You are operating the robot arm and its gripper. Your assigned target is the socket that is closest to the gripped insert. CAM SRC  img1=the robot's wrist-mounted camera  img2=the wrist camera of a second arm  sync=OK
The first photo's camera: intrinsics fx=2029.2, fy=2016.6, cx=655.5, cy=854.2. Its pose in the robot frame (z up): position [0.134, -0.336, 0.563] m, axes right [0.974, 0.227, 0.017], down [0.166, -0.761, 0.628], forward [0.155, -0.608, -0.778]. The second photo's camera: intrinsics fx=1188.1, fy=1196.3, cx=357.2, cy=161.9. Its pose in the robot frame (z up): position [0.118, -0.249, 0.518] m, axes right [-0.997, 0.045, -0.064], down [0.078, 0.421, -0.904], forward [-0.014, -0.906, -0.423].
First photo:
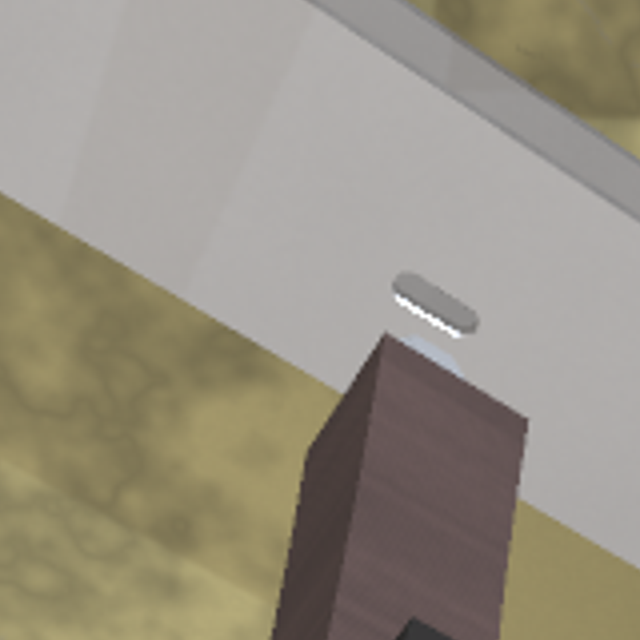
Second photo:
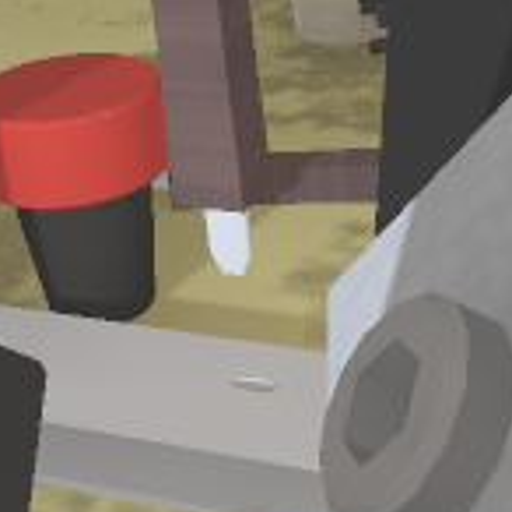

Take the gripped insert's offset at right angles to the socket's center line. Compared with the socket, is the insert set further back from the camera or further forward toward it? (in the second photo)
Further forward

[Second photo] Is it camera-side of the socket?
Yes.

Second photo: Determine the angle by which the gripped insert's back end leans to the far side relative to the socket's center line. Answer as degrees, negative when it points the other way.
0

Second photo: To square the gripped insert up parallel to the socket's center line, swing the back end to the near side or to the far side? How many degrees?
0 degrees

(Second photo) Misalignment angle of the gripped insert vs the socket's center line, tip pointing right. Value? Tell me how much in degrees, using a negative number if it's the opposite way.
0
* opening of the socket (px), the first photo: (435, 305)
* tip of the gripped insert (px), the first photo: (431, 350)
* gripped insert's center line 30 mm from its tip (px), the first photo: (393, 576)
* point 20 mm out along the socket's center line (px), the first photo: (417, 418)
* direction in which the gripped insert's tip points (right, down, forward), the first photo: [-0.01, -0.63, 0.78]
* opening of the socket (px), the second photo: (254, 384)
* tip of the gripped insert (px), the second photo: (234, 272)
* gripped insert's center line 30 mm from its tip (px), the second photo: (210, 75)
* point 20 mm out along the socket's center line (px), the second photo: (240, 274)
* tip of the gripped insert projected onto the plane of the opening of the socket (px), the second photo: (251, 415)
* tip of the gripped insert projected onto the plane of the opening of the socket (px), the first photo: (453, 212)
